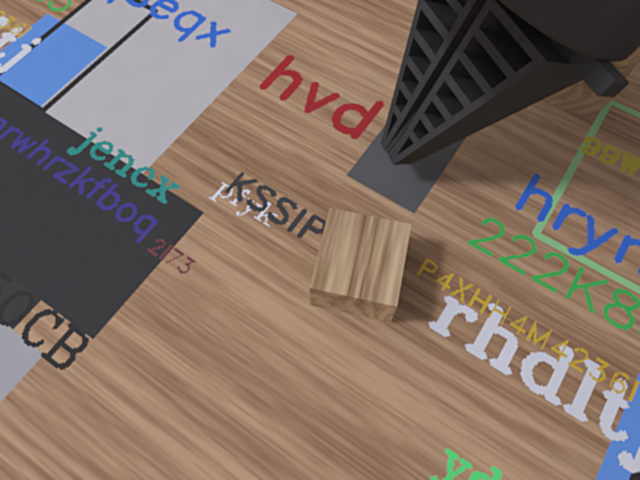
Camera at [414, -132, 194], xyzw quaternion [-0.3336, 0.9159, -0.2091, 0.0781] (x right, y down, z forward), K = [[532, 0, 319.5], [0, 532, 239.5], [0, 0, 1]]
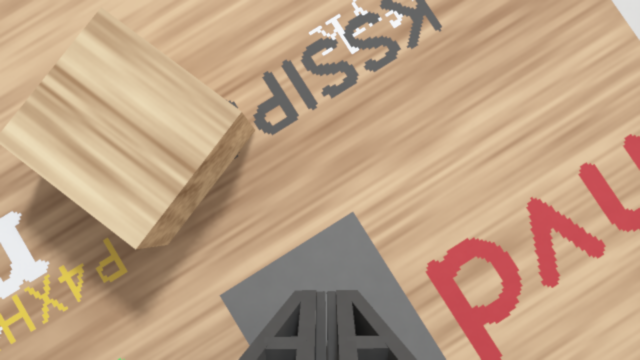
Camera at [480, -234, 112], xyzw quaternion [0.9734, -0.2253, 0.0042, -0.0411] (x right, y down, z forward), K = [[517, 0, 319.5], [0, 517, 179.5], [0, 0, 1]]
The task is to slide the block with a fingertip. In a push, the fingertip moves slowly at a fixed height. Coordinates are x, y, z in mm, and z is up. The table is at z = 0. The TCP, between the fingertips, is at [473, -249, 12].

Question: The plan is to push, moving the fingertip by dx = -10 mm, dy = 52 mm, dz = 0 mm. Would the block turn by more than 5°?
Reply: Yes
